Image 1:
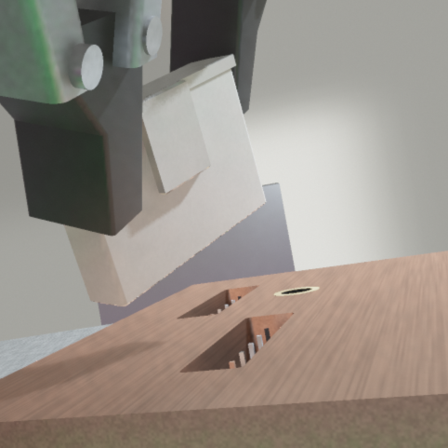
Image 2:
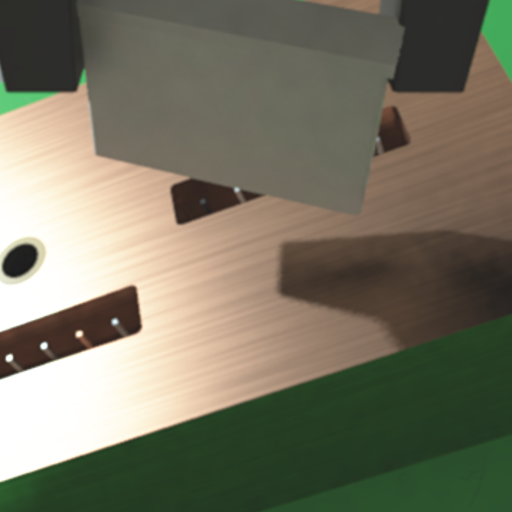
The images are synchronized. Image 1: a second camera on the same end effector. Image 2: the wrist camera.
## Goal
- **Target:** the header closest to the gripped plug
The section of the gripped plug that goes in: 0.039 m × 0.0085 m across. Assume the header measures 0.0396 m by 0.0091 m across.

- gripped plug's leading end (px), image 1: [184, 248]
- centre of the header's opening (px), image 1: [244, 338]
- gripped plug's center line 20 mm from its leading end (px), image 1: [151, 139]
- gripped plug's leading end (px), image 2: [230, 165]
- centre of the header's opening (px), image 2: [286, 165]
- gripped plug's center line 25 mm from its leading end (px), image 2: [234, 28]
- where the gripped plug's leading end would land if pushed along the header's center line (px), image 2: [259, 223]
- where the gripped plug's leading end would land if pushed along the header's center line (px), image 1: [200, 335]

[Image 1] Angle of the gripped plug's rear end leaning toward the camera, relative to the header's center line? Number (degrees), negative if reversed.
19

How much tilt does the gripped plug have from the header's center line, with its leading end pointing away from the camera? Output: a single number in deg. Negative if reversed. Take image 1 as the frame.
19

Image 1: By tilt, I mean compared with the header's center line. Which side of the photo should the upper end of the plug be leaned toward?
The right.

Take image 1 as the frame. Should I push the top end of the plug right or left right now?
Right

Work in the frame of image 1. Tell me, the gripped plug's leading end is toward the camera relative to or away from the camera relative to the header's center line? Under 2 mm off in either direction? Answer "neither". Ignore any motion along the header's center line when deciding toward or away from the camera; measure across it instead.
away

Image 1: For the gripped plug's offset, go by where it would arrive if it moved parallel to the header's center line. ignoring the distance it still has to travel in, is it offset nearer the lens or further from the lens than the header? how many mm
further from the lens, 9.2 mm

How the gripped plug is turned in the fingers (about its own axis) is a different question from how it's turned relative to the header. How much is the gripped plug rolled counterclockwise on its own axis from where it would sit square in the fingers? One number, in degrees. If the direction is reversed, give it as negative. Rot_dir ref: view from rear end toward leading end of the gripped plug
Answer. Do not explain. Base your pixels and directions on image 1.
-17

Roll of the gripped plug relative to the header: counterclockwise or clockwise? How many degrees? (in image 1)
clockwise, 26°

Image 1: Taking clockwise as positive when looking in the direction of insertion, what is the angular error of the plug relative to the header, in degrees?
26°
